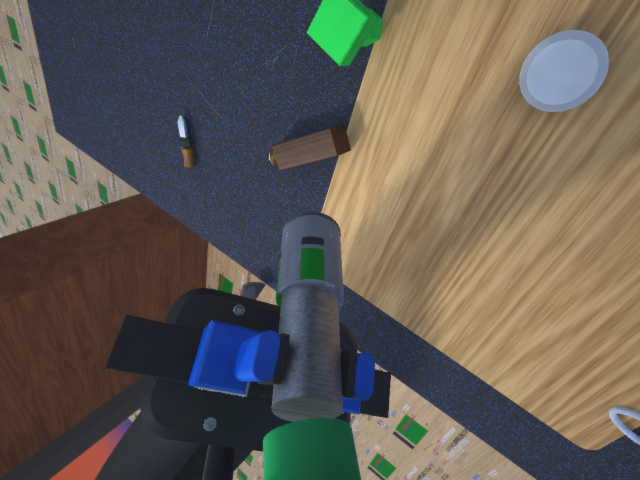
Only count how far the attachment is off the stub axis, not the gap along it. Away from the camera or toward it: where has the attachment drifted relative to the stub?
Away from it
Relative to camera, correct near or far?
Near
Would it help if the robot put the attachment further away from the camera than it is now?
No
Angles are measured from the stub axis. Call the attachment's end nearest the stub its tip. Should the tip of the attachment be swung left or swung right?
It should be swung right.
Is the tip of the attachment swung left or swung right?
It's swung left.
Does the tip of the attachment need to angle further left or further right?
Further right
